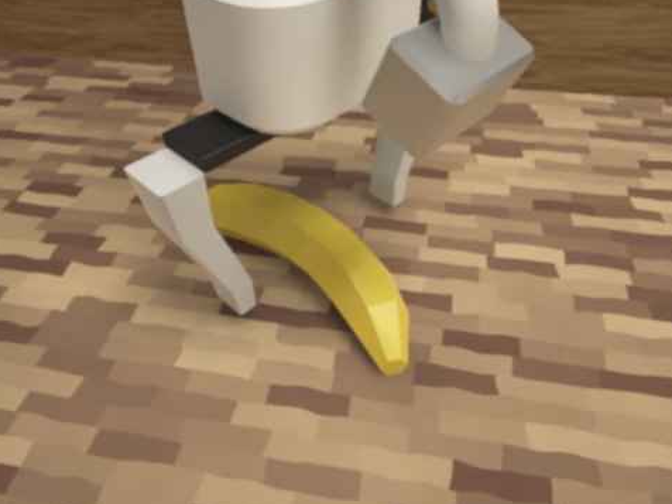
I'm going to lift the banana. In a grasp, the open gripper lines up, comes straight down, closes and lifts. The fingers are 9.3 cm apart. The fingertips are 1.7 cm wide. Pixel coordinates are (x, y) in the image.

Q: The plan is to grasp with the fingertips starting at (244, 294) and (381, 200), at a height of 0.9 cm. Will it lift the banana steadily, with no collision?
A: Yes
